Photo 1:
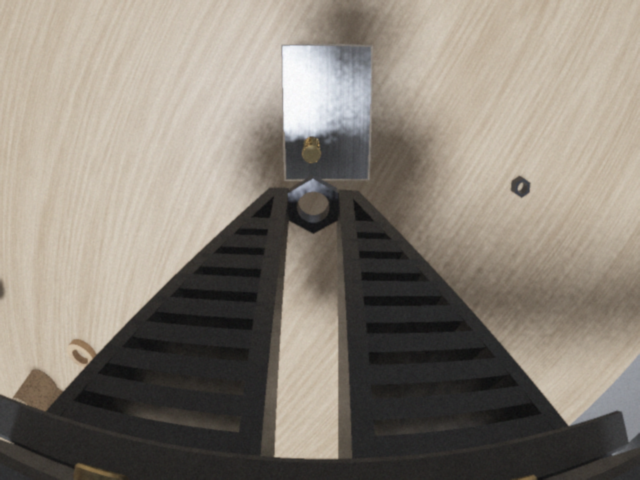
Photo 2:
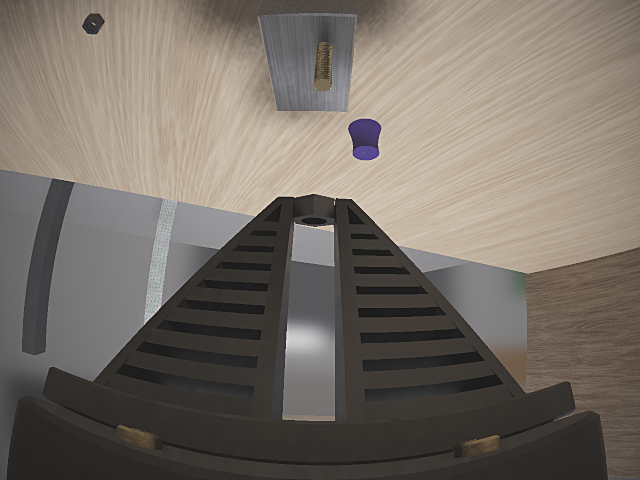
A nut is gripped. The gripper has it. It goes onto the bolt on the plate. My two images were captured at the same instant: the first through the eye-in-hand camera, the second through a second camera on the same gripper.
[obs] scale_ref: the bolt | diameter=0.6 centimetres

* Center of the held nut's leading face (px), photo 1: (313, 200)
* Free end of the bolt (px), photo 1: (311, 154)
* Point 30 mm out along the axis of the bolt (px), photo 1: (311, 178)
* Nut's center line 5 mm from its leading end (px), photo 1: (313, 207)
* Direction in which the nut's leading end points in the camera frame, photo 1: [-0.01, -0.36, 0.93]
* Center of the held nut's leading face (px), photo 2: (314, 201)
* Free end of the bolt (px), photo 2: (322, 85)
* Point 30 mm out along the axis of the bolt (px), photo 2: (318, 162)
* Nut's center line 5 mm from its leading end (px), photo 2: (314, 220)
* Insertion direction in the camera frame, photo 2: [0.04, -0.96, 0.28]
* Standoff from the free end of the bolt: 42.0 mm
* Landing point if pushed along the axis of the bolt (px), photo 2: (321, 82)
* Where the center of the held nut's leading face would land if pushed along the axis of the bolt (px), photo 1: (313, 158)

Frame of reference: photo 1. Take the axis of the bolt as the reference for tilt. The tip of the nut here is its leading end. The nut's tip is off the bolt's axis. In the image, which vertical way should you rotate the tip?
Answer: Up

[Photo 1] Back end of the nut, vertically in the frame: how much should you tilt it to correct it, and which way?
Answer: 4°, down

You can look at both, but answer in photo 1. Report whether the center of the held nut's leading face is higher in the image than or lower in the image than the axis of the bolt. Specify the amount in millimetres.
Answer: 1.5 mm lower

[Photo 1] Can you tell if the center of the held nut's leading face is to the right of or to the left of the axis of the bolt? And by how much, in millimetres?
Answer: 0.5 mm right

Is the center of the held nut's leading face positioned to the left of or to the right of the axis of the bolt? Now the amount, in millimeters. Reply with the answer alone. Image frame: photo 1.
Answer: 0.5 mm right
